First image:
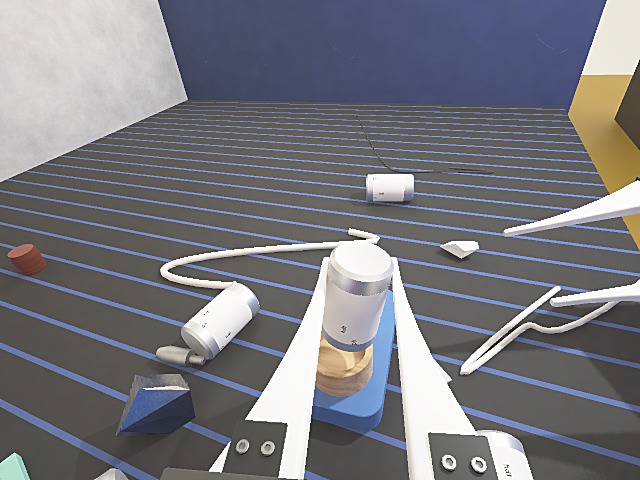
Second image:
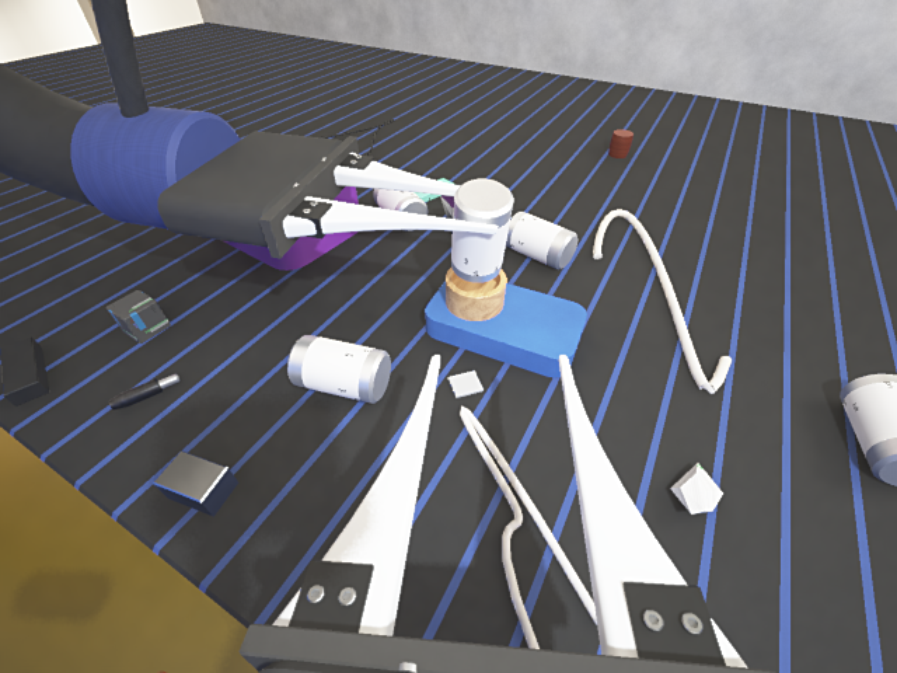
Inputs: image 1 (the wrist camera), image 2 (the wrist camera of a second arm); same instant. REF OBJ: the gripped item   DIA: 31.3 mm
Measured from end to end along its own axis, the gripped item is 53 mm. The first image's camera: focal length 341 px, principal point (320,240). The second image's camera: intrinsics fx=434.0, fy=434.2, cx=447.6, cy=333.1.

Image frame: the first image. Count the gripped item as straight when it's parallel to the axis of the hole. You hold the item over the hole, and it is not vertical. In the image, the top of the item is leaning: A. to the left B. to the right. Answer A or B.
B
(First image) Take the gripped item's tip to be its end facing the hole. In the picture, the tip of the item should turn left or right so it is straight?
right
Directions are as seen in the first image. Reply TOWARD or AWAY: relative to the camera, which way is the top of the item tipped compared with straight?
AWAY
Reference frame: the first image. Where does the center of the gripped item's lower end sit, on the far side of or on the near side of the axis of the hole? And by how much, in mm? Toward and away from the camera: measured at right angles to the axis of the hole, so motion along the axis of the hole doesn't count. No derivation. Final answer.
Near side, 0.2 mm
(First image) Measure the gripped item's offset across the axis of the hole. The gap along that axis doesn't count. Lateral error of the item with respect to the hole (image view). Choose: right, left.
Right
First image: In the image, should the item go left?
Yes
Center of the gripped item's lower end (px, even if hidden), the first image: (347,331)
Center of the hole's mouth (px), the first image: (338,346)
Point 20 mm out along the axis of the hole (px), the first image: (337,324)
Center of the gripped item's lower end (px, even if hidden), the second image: (475,266)
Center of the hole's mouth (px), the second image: (476,277)
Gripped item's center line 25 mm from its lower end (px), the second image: (479,235)
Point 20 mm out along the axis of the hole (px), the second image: (477,252)
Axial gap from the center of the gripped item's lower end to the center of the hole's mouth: 13.5 mm
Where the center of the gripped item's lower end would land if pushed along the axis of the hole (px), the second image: (474,283)
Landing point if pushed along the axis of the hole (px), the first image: (348,346)
